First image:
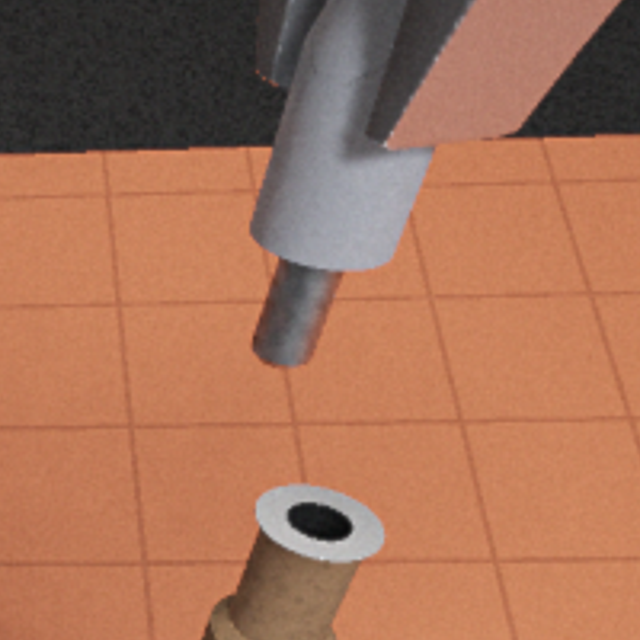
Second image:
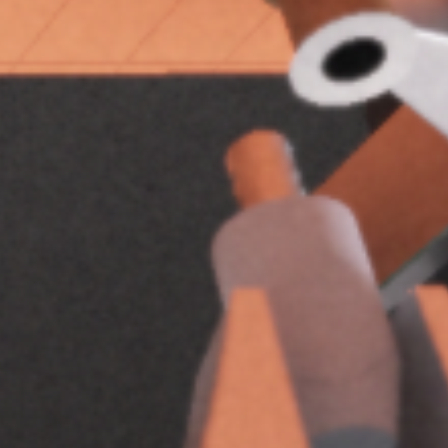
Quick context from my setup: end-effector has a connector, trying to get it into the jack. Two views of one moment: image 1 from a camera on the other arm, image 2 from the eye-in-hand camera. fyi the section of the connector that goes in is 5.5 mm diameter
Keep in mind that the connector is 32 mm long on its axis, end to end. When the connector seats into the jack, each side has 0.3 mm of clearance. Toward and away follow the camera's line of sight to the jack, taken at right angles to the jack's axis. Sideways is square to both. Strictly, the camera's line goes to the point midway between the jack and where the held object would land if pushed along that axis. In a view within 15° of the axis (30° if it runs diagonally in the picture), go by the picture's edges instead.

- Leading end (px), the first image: [278, 358]
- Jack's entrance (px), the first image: [319, 521]
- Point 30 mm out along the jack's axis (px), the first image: [461, 185]
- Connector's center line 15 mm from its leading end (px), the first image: [337, 190]
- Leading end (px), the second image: [255, 147]
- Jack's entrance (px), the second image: [353, 60]
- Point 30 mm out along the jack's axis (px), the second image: [444, 315]
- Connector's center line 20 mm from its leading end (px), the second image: [306, 325]
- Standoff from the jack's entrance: 10 mm
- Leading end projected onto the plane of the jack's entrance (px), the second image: [232, 66]
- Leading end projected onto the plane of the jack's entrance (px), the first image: [244, 456]

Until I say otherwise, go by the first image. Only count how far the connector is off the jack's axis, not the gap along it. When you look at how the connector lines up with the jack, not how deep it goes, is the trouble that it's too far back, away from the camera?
Yes

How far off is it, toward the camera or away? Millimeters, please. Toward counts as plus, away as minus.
-7 mm

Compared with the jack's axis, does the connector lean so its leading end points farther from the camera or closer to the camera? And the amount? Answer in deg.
0 deg
